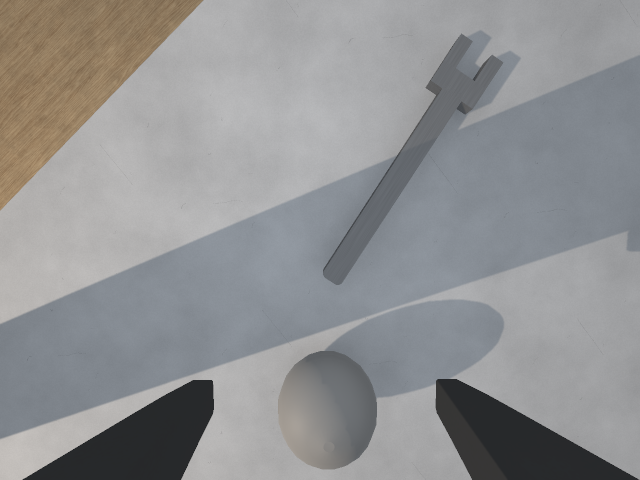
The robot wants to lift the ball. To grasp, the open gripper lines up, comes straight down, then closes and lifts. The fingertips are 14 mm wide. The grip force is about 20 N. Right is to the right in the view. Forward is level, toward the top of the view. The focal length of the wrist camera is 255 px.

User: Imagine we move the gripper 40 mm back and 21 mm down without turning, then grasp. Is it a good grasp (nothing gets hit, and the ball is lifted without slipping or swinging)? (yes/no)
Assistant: no
